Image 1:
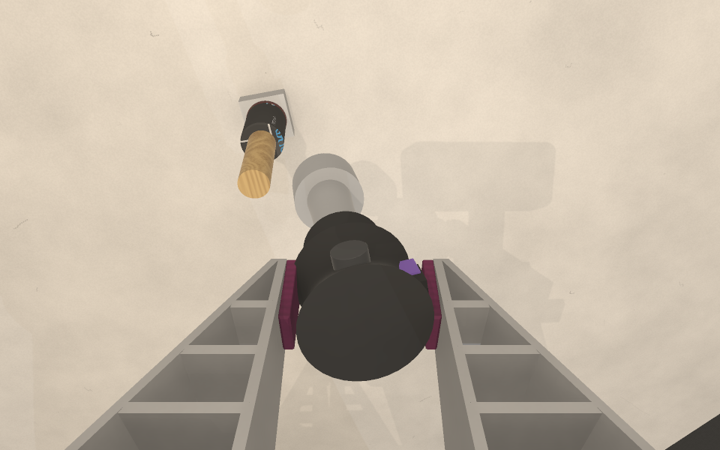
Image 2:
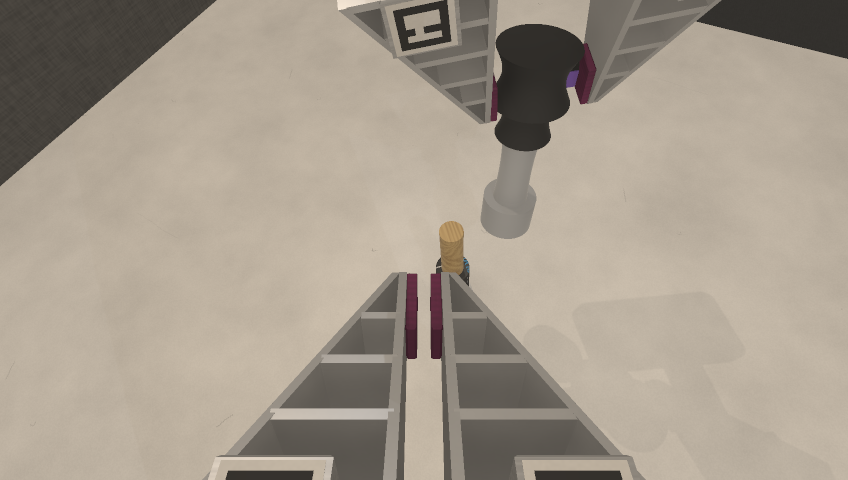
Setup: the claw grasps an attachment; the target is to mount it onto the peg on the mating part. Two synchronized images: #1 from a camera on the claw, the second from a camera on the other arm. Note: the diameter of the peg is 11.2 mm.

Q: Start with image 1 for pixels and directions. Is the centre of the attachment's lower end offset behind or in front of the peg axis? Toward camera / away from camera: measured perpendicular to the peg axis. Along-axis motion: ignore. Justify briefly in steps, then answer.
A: Image 1: leading end at (324, 184), peg at (253, 184)
Image 2: leading end at (505, 220), peg at (451, 231)
Let g be the gap along the axis, d the offset away from image 1's camera, and s the offset to the right in image 1
s ≈ 24.2 mm
In image 1 it looks -5.1 mm out along the axis: 0.48 g + 0.87 d - 0.12 s = -5.1
In image 2 it looks 4.2 mm out along the axis: 0.52 g - 0.85 d - 0.02 s = 4.2
Solving: g = 2.6 mm, d = -3.9 mm
So: in front
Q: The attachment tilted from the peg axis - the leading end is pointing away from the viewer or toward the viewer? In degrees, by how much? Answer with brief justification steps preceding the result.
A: Leading end at (324, 184)
50 mm back along its center line: (343, 249)
If it were straight, that would be at (328, 273)
The difference has a component of 23.1 px toward the viewer
At about 3.11 px/mm, that's 23.1 / 3.11 = 7.4 mm
Its tail end leans asin(7.4 / 50) = 9° that way, so its leading end points away from the viewer
So: away, 9°
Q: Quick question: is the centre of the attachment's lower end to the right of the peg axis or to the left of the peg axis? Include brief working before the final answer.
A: Leading end at (324, 184), peg at (253, 184)
Gap along the axis ≈ 2.6 mm
Pushed straight on, it lands at (324, 180)
Its miss has a component of 70.1 px to the right
Scale that way ≈ 2.9 px/mm
Offset = 70.1 / 2.9 = 24.2 mm
So: right
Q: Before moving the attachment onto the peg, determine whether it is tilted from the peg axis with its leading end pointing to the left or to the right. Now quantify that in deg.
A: left, 4°
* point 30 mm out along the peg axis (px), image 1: (244, 231)
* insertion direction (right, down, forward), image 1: [-0.08, -0.54, 0.84]
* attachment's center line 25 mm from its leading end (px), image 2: (513, 180)
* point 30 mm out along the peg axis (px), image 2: (450, 192)
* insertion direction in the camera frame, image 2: [0.07, 0.51, 0.86]
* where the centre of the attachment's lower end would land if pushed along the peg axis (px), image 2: (504, 223)
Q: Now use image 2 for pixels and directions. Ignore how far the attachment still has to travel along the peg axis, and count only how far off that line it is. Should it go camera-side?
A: Yes.
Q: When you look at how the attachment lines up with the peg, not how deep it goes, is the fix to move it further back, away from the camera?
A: No
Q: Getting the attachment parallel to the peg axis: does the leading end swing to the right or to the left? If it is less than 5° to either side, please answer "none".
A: none
